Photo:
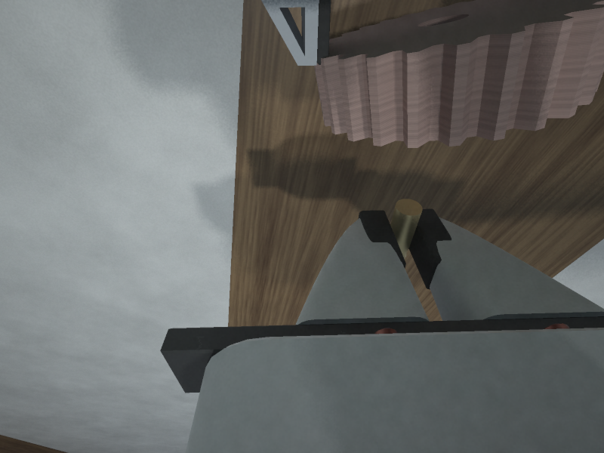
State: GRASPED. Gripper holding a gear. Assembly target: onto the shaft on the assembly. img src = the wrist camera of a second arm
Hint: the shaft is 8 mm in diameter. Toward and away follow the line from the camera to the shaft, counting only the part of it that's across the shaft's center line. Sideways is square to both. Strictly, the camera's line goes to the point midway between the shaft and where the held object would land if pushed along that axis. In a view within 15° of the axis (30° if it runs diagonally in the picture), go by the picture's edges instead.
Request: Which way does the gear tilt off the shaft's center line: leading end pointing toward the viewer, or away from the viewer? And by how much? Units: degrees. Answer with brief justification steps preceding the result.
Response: Leading end at (438, 95)
10 mm back along its center line: (441, 48)
If it were straight, that would be at (452, 47)
The difference has a component of 0.4 px away from the viewer
At about 1.27 px/mm, that's 0.4 / 1.27 = 0.3 mm
Its tail end leans asin(0.3 / 10) = 2° that way, so its leading end points toward the viewer
=> 2° toward

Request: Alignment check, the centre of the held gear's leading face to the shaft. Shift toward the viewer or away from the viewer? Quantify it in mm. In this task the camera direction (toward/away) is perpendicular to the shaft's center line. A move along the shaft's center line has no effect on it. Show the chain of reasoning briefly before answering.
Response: Leading end at (438, 95), shaft at (408, 206)
Gap along the axis ≈ 32.9 mm
Pushed straight on, it lands at (406, 203)
Its miss has a component of 3.2 px away from the viewer
Scale that way ≈ 2.0 px/mm
Offset = 3.2 / 2.0 = 1.6 mm
=> 1.6 mm toward

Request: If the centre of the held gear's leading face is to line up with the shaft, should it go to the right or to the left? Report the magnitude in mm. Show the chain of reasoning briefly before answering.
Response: Leading end at (438, 95), shaft at (408, 206)
Gap along the axis ≈ 32.9 mm
Pushed straight on, it lands at (406, 203)
Its miss has a component of 3.3 px to the left
Scale that way ≈ 3.38 px/mm
Offset = 3.3 / 3.38 = 1.0 mm
=> 1.0 mm right

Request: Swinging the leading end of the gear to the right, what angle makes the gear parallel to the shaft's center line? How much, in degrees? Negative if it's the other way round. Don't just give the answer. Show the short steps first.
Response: Leading end at (438, 95)
10 mm back along its center line: (441, 48)
If it were straight, that would be at (452, 47)
The difference has a component of 11.5 px to the left
At about 4.96 px/mm, that's 11.5 / 4.96 = 2.3 mm
Its tail end leans asin(2.3 / 10) = 13° that way, so its leading end points to the right
=> -13

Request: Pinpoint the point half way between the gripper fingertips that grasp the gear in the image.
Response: (446, 50)

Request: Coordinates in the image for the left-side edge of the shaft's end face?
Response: (395, 203)

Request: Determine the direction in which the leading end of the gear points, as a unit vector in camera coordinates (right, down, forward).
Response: [0.22, 0.78, 0.59]
